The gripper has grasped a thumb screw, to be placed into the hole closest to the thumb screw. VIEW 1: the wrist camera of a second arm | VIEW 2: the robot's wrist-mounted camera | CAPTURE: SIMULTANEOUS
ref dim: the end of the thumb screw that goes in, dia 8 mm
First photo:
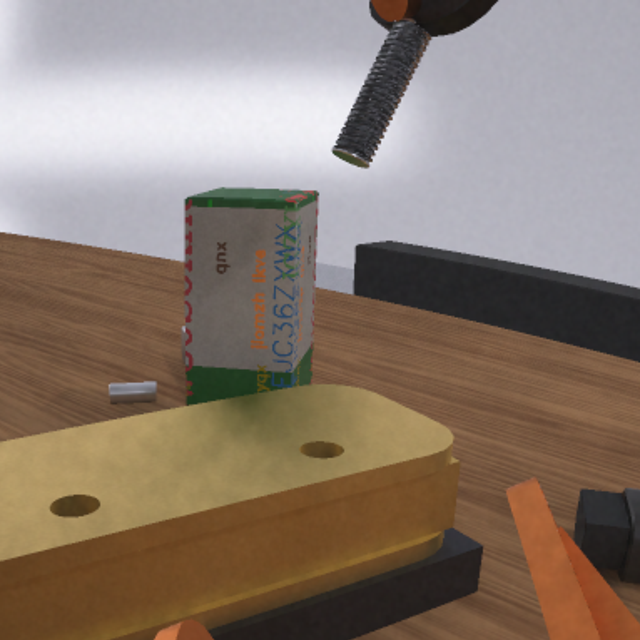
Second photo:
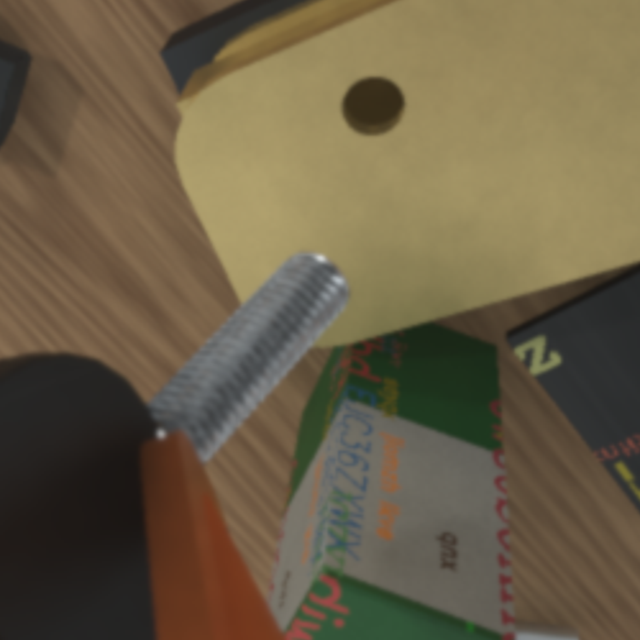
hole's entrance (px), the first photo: (321, 449)
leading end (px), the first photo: (349, 159)
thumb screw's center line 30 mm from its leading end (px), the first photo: (416, 23)
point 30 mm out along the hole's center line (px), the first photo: (327, 305)
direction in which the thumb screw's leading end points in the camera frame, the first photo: [-0.41, 0.90, 0.15]
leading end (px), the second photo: (317, 281)
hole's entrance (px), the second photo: (373, 106)
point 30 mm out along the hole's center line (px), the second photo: (359, 191)
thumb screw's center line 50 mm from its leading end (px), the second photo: (4, 618)
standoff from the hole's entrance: 58 mm
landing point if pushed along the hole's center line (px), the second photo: (356, 89)
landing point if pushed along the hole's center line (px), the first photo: (336, 453)
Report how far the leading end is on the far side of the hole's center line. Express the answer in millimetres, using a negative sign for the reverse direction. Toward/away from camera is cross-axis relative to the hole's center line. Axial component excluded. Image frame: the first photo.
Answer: -2
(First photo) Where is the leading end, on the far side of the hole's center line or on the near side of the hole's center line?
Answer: near side
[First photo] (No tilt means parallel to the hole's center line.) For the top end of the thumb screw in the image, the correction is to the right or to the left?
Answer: left
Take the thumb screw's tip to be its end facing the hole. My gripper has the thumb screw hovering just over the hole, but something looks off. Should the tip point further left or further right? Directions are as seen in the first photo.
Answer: Further right.
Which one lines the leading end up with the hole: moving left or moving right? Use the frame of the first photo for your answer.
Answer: left
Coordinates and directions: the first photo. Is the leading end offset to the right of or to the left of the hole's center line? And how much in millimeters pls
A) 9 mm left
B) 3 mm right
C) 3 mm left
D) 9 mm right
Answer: B
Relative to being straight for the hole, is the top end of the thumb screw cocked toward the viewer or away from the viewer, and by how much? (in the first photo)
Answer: Away from the viewer, 14°
